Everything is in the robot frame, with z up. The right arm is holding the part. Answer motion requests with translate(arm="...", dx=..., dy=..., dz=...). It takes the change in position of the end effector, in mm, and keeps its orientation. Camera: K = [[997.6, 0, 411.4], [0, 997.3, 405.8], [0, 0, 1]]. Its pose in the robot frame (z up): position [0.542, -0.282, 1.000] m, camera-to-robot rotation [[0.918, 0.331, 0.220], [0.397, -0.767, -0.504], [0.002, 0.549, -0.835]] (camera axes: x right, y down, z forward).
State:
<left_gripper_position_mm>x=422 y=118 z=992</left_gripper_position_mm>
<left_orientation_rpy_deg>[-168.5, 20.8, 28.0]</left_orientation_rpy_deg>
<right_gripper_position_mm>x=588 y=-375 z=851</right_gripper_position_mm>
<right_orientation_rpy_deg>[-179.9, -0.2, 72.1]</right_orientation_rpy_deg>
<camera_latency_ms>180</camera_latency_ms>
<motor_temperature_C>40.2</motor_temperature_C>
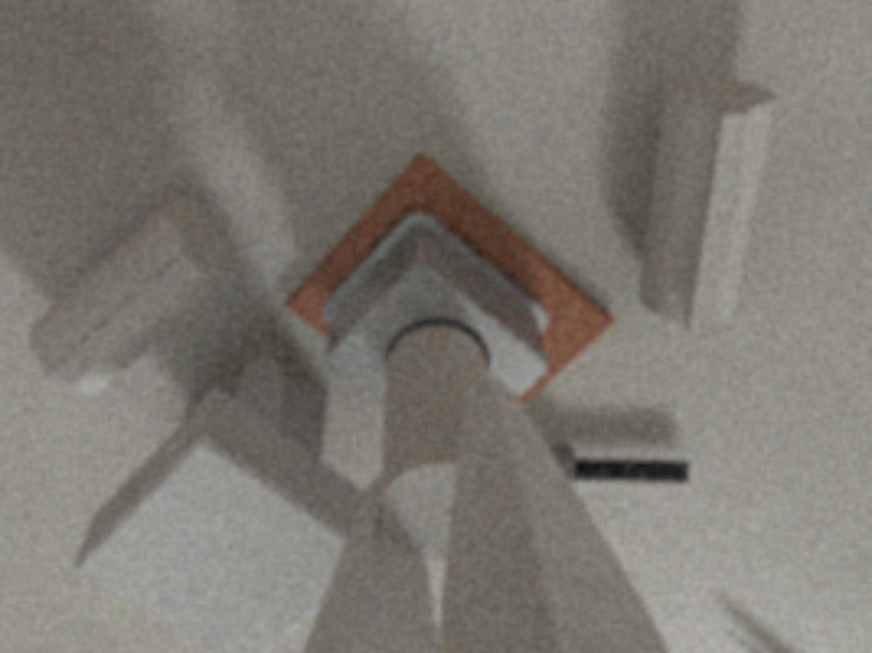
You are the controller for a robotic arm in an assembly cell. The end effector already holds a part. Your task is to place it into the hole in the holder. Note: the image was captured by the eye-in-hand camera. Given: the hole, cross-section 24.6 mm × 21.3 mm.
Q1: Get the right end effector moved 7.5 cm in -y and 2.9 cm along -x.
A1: translate(arm="right", dx=-29, dy=-75, dz=0)
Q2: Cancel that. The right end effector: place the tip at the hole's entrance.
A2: translate(arm="right", dx=0, dy=0, dz=-2)
